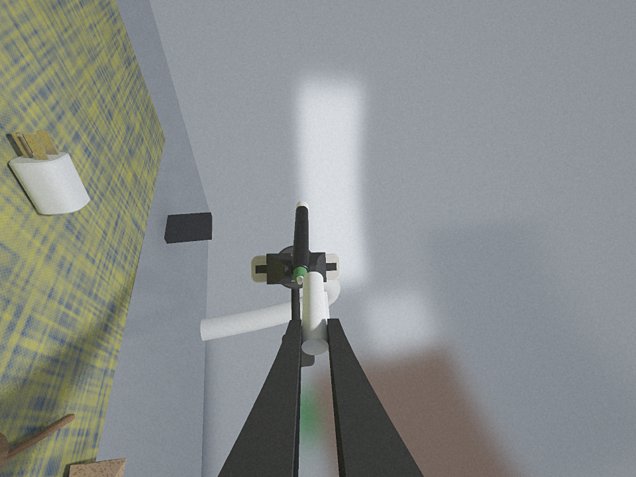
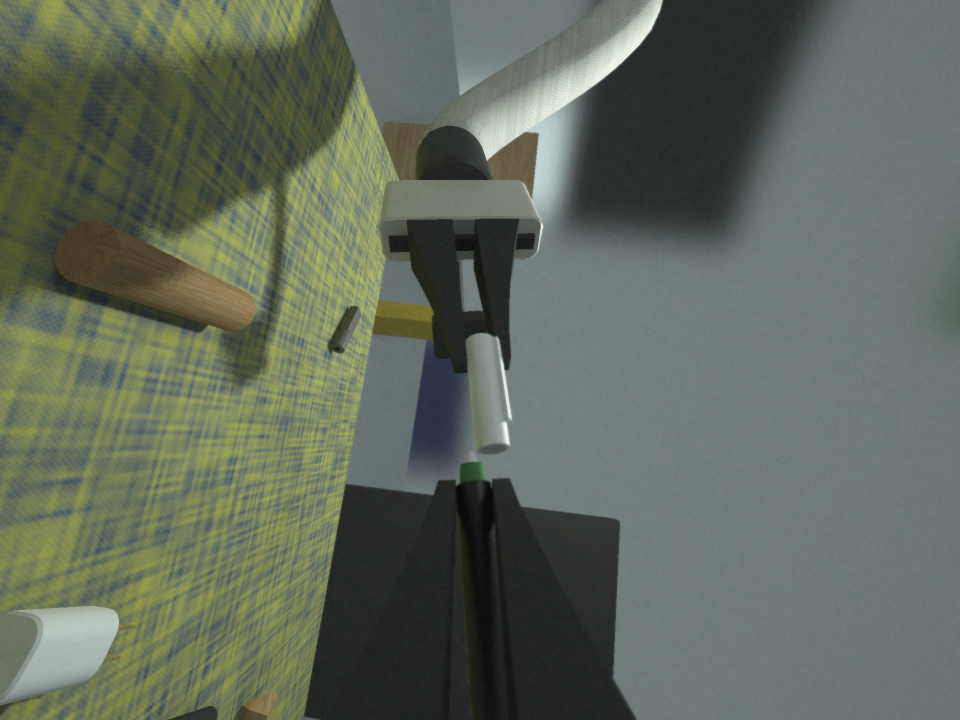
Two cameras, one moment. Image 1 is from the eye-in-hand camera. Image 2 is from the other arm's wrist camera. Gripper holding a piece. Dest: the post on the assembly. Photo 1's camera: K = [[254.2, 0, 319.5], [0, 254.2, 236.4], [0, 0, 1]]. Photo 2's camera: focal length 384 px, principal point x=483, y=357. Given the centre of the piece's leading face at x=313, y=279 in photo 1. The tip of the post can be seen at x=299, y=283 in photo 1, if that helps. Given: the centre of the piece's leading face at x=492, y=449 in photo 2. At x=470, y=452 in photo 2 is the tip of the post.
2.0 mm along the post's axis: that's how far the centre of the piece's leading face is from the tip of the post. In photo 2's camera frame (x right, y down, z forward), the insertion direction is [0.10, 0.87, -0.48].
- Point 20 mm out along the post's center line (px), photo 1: x=299, y=304
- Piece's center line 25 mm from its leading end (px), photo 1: x=313, y=304
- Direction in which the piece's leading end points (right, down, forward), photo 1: [-0.04, -0.52, 0.85]
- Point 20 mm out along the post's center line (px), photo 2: x=466, y=406
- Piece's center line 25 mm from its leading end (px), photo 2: x=486, y=396
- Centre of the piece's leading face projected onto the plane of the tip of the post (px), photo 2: x=493, y=454
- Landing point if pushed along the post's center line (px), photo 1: x=312, y=277

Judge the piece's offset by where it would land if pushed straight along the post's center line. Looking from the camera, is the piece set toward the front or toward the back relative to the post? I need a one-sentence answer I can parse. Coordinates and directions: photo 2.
It is set toward the back.

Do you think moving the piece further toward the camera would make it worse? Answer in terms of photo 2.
No

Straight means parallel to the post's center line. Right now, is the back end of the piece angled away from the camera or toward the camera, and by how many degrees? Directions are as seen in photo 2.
Away from the camera, 3.5 degrees
